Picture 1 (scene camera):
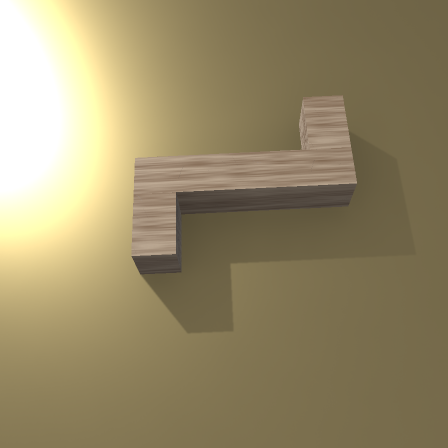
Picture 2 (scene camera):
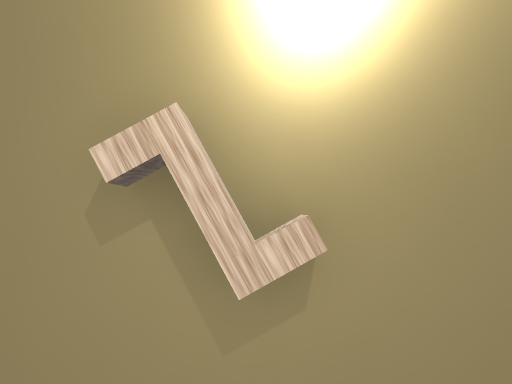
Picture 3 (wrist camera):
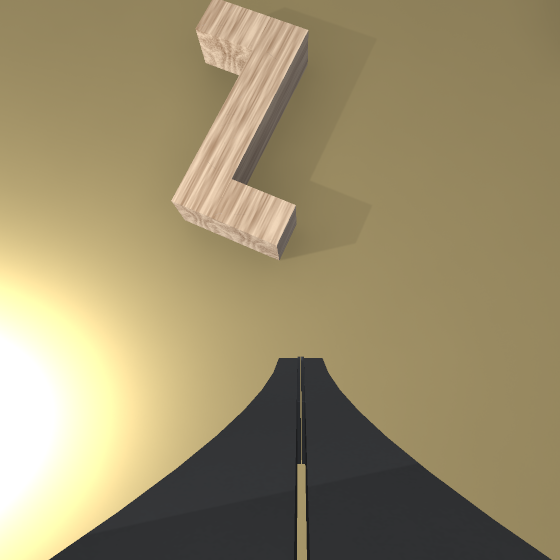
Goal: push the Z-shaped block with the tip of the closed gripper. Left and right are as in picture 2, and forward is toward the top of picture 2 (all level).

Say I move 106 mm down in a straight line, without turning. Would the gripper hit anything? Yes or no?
Yes
